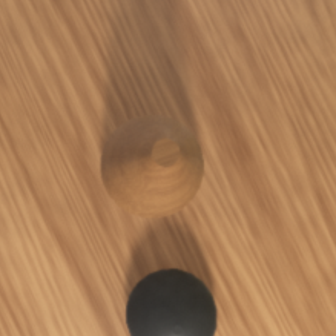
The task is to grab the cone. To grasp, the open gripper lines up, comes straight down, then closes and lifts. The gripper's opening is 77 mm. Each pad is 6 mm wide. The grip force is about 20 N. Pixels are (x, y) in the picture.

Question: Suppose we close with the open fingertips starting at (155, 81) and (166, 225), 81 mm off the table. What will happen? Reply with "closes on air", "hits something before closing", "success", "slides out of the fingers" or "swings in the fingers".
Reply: success
